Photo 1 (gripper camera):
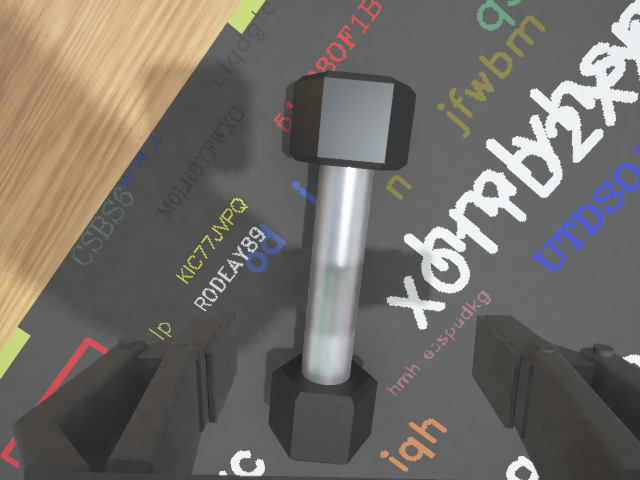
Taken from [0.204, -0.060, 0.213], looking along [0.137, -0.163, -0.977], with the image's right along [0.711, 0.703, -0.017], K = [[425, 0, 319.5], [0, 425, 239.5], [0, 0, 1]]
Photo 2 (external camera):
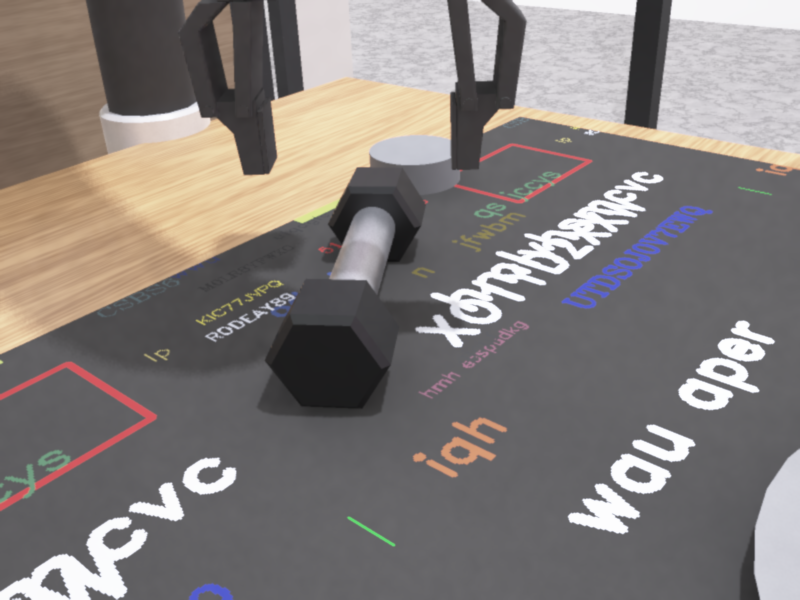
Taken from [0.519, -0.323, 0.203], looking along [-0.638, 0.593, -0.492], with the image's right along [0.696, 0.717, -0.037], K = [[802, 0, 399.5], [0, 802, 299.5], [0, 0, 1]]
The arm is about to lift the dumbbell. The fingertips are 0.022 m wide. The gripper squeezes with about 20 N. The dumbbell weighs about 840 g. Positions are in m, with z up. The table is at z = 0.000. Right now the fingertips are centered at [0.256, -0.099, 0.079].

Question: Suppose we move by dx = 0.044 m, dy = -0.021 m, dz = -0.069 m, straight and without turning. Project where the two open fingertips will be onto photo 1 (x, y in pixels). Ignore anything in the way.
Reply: [300, 364] and [454, 367]

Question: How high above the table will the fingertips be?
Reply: 0.010 m

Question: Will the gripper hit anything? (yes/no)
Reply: yes

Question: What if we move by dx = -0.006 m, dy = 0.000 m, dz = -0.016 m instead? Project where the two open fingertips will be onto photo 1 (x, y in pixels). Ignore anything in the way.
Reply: [233, 311] and [448, 314]

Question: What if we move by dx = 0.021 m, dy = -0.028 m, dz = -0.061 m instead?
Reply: [255, 352] and [417, 354]

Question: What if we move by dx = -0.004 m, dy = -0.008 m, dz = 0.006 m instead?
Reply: [209, 357] and [455, 361]
